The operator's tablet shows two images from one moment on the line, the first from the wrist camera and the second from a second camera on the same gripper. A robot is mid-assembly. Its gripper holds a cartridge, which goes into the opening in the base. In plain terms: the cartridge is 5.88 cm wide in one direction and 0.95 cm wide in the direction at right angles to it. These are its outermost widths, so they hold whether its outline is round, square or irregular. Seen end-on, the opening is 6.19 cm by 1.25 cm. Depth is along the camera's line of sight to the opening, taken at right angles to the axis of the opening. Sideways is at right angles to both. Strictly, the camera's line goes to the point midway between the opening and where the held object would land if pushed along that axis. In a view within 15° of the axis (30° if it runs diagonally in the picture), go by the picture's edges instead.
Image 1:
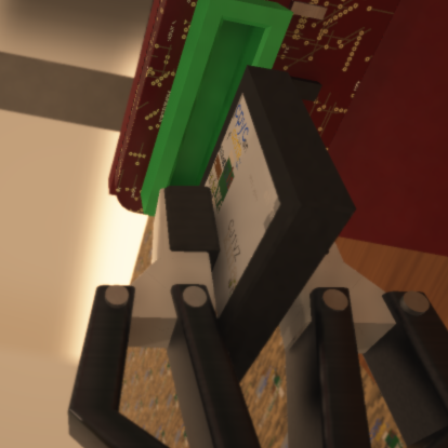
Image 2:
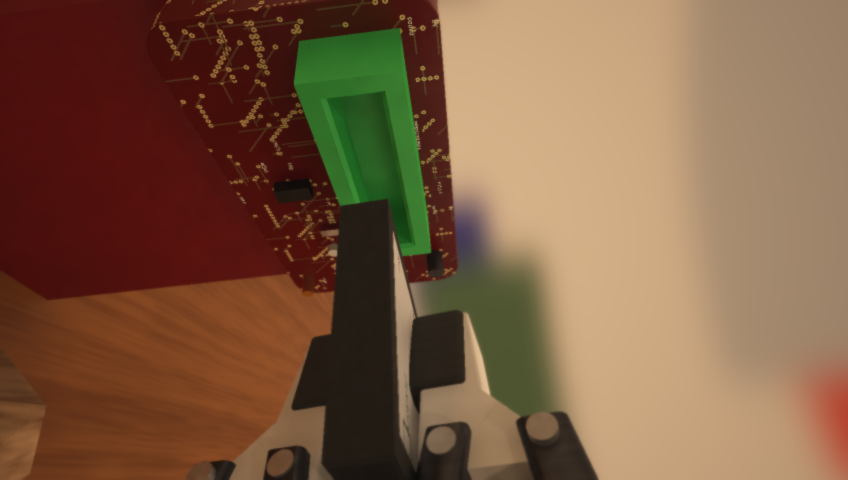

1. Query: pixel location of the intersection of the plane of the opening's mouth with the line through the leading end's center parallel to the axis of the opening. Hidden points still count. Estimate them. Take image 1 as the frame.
(201, 124)
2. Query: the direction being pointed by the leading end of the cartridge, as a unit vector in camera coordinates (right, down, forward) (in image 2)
[-0.07, -0.71, 0.70]
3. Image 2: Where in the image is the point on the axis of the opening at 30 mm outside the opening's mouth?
(379, 280)
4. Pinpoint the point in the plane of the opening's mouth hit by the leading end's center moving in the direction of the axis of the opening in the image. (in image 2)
(387, 184)
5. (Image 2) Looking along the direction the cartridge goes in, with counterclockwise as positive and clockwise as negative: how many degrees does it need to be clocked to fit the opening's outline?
-1.6°
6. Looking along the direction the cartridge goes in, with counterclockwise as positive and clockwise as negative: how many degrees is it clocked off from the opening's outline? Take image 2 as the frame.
1.6°
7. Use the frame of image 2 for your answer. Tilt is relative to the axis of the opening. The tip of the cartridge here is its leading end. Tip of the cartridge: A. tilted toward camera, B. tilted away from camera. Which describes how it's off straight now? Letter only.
B
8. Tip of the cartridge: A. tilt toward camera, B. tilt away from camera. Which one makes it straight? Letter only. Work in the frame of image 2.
A
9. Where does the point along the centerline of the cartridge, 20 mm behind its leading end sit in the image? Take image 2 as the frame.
(393, 366)
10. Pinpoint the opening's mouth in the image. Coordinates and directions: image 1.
(210, 124)
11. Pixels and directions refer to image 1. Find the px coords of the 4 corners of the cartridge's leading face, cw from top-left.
(248, 66), (283, 72), (204, 249), (177, 244)
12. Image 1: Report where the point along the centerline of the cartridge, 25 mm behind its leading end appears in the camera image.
(237, 233)
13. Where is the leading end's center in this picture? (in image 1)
(223, 170)
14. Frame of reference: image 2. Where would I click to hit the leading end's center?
(391, 291)
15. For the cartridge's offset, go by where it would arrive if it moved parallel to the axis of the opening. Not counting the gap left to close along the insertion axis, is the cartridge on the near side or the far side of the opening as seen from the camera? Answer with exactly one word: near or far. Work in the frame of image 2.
near
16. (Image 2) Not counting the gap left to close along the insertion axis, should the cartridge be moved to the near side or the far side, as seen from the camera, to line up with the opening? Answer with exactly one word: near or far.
far
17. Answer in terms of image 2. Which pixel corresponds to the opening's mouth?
(377, 187)
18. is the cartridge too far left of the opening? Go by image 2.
no
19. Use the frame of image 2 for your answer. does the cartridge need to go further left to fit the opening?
yes
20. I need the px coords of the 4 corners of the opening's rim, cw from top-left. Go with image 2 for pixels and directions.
(326, 102), (381, 95), (412, 245), (374, 249)
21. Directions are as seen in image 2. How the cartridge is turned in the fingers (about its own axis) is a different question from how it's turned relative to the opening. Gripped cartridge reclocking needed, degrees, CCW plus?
+9.0°
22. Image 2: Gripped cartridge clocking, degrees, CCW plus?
-9.0°
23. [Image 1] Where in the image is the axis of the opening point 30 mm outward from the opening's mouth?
(231, 165)
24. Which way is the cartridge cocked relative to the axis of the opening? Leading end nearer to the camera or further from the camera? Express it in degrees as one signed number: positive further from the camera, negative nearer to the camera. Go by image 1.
-6.8
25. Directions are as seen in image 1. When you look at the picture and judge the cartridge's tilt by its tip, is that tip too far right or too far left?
The tip is too far right.
